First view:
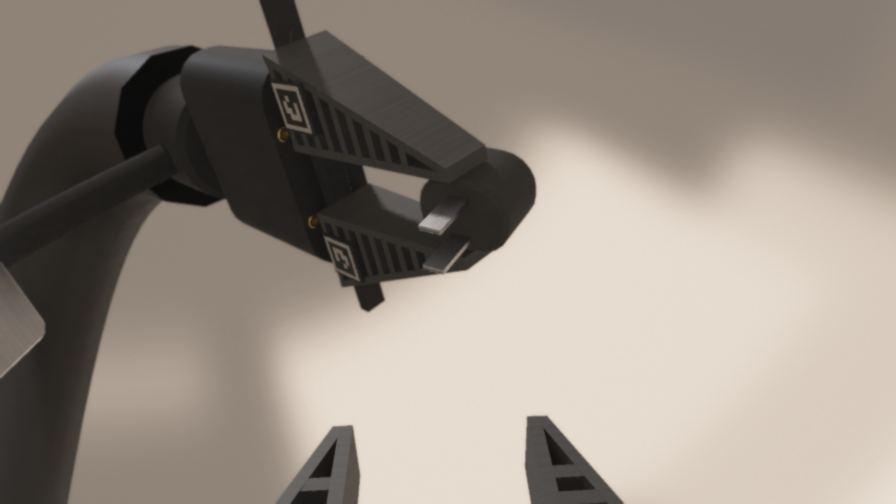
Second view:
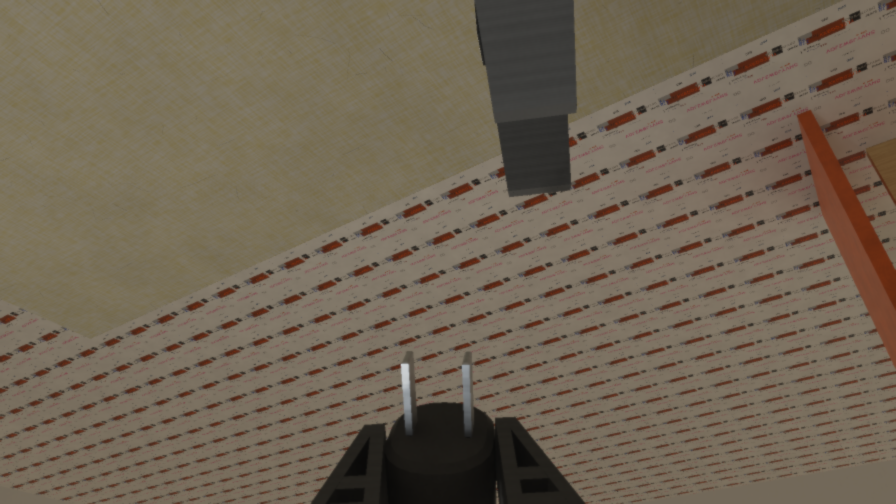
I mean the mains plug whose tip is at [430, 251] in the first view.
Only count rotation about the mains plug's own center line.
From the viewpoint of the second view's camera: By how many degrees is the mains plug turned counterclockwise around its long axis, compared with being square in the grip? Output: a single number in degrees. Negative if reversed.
-8.4
